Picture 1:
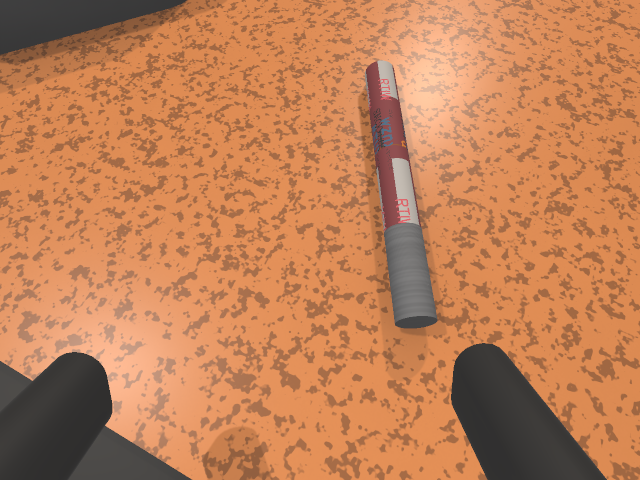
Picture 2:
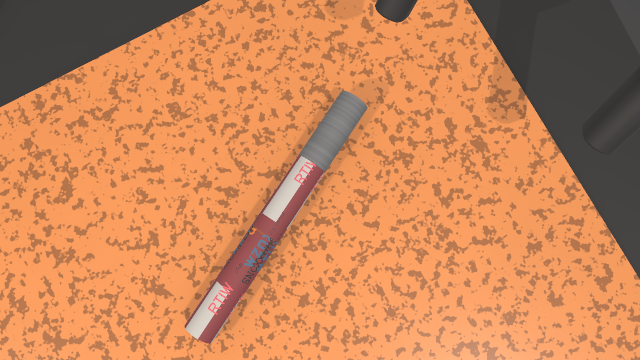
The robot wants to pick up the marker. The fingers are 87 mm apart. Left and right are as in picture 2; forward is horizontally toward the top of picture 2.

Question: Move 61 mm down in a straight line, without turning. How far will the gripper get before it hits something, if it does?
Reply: About 46 mm
